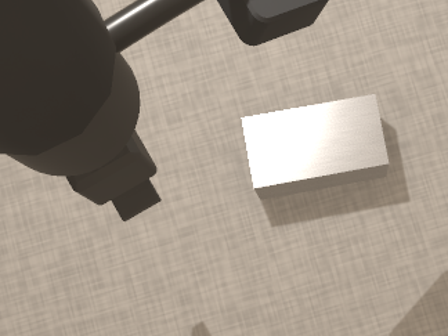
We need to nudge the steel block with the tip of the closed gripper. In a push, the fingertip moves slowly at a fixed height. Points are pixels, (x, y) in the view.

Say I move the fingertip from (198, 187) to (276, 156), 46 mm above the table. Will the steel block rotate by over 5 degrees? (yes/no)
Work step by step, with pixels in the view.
In the view, it goes mostly right.
The center of mass is at (316, 148). Projected to the push's height, it's at (315, 142).
The push's line passes through the center of mass.
Pushing right, through the center of mass, slides it with almost no turn.
Answer: no
